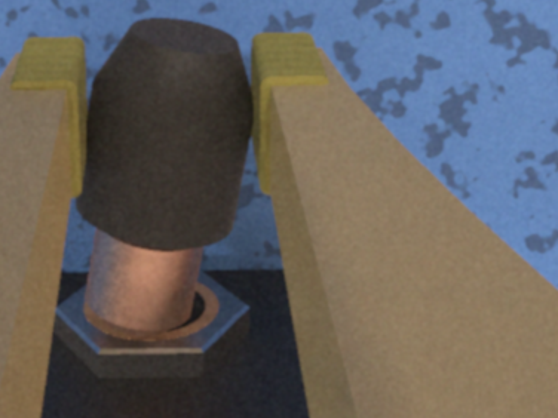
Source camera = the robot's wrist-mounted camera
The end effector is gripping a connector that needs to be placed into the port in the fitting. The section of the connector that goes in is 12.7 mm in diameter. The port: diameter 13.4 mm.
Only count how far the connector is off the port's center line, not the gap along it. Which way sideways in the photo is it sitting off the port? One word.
left
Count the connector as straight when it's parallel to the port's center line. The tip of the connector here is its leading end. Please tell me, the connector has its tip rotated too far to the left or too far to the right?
Too far to the left.
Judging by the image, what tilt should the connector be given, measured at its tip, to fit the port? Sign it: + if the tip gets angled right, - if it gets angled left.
10°
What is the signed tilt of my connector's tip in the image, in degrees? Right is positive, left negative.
-10°
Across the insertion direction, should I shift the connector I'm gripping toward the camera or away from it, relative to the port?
I should shift it away from the camera.
